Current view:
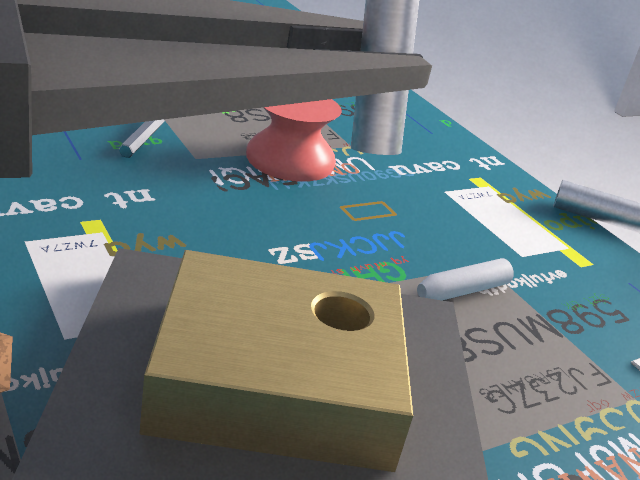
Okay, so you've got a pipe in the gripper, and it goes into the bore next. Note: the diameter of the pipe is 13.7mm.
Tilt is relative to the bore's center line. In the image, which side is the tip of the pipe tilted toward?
Right
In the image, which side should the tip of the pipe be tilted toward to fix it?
Left
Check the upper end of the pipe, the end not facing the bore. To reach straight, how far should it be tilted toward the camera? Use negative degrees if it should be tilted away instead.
14.9°
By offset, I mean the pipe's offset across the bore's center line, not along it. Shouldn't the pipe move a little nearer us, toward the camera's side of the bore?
Yes
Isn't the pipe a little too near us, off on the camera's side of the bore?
No
